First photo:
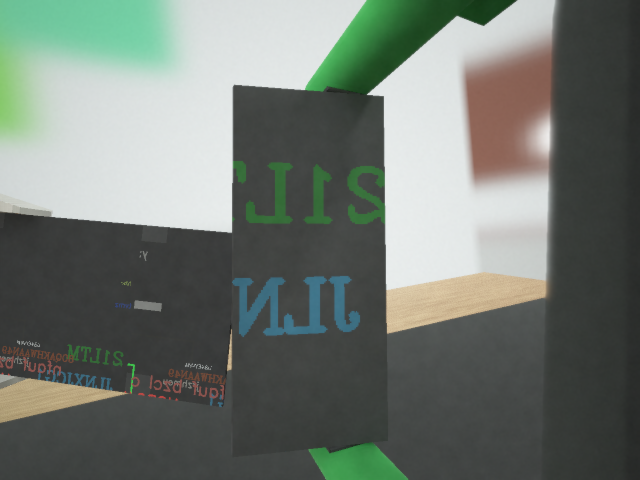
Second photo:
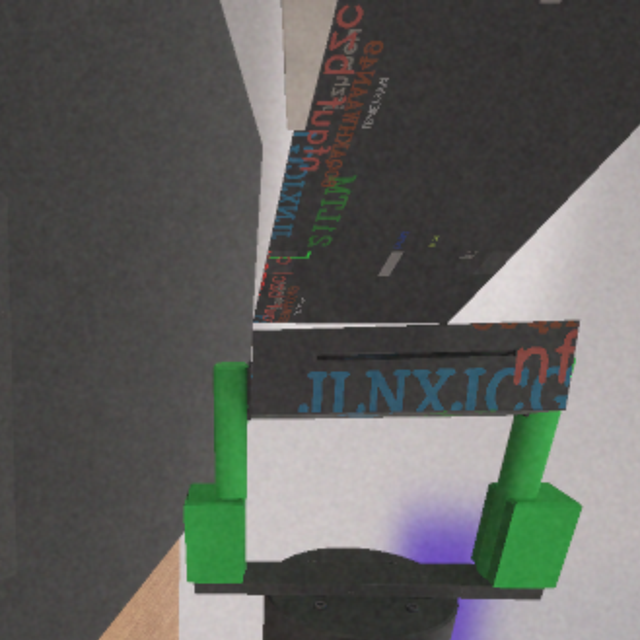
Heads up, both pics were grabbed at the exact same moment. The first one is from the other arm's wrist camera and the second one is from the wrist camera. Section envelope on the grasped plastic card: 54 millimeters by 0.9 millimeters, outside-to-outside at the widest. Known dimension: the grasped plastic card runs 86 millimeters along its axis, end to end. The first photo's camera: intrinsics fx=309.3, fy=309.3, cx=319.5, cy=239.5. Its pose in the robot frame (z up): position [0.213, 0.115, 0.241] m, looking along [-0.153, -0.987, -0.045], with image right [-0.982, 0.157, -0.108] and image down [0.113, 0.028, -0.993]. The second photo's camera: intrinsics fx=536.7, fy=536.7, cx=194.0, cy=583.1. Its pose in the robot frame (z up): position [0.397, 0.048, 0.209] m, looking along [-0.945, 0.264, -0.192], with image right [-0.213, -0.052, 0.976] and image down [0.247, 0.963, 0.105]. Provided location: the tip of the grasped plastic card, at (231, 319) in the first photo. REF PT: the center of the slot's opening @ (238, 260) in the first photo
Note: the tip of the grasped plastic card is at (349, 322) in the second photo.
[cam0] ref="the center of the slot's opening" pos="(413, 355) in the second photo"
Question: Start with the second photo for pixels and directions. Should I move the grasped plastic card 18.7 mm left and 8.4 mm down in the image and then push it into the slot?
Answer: No. That move goes the wrong way. Swing the grasped plastic card's tail end 5 degrees left and 15 degrees down in the image, pivoting on its leading end. Shift the grasped plastic card 18.7 mm right and 8.4 mm down in the image. Then guide it straight in.
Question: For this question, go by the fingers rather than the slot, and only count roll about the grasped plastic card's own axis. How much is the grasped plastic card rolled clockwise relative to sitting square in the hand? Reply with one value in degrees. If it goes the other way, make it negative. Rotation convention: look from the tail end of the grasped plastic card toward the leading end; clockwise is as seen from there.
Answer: 0
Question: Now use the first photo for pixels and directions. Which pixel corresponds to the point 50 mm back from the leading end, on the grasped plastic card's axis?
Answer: (86, 302)
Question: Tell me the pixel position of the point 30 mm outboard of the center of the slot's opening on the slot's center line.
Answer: (125, 261)
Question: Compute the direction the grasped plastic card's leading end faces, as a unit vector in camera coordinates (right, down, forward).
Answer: [0.99, 0.09, -0.10]
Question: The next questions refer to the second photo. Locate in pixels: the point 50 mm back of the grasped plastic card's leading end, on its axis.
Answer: (426, 191)
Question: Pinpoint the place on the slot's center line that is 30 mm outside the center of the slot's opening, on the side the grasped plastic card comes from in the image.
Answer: (451, 335)
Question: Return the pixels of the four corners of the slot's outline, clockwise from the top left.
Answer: (319, 355), (510, 350), (509, 355), (319, 360)
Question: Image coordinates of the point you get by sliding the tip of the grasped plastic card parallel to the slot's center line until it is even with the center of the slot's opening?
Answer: (348, 324)
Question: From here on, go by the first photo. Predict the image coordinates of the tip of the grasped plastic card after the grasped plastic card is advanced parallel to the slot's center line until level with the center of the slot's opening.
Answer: (241, 318)
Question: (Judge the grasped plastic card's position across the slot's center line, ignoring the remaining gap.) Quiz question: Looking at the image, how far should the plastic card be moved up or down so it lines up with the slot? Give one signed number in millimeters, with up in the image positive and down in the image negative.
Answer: +17.4 mm
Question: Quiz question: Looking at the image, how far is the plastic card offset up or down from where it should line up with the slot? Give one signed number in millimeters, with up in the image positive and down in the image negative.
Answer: -17.4 mm
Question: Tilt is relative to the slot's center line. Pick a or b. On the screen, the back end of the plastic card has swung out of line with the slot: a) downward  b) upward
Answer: b
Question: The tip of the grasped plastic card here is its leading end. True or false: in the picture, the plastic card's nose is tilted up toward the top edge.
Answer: False
